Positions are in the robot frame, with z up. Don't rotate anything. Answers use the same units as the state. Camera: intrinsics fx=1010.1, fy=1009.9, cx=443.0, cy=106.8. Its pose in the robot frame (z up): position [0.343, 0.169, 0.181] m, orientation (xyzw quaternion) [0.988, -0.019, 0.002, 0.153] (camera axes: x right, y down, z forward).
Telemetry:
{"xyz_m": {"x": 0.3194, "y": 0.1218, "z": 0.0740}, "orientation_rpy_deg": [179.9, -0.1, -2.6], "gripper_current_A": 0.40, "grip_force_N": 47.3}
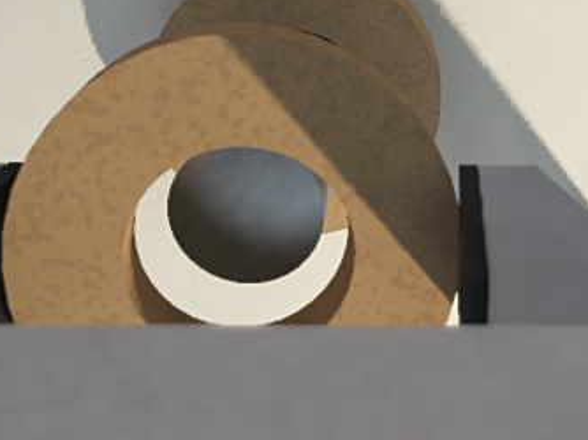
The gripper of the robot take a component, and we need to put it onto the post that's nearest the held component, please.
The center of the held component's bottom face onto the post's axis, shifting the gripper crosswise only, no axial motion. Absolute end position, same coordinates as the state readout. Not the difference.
{"x": 0.3186, "y": 0.1212, "z": 0.0740}
